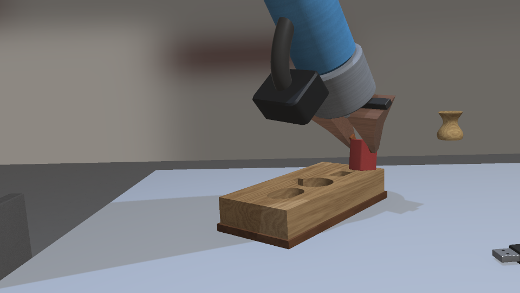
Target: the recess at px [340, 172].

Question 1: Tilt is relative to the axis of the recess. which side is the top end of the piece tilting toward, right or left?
right

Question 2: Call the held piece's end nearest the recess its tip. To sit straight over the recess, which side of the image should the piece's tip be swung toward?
Right

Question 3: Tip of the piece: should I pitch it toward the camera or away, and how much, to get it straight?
Away, 7.4°

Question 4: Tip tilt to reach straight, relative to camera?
7.4° away from the camera.

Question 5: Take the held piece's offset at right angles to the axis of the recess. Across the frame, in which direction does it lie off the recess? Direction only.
right

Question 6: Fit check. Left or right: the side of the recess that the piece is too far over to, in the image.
Right
